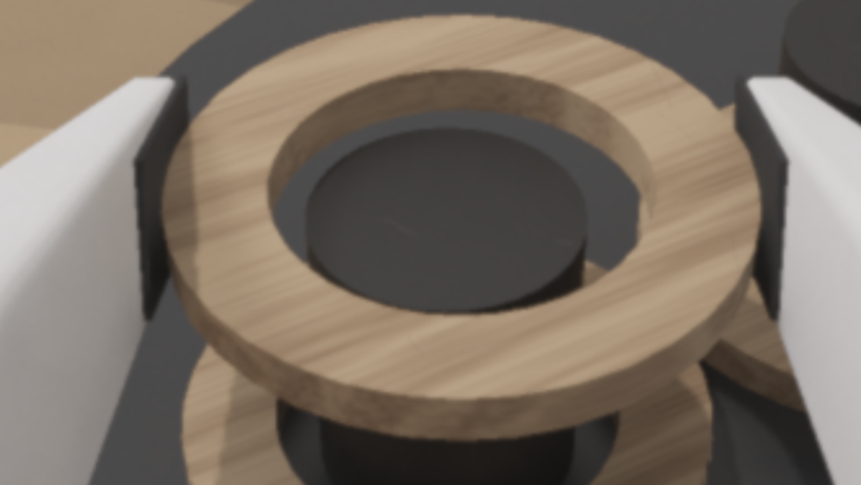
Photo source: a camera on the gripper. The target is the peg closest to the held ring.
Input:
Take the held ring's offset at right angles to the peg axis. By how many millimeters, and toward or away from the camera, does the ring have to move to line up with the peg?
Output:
1.6 mm away from the camera.
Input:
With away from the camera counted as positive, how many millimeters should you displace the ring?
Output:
1.6 mm
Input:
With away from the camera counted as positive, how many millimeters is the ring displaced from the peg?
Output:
-1.6 mm
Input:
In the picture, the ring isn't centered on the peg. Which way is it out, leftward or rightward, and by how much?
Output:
Rightward, 1.2 mm
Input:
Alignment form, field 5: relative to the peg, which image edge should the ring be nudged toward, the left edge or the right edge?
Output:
Left edge
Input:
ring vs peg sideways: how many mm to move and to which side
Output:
1.2 mm, left
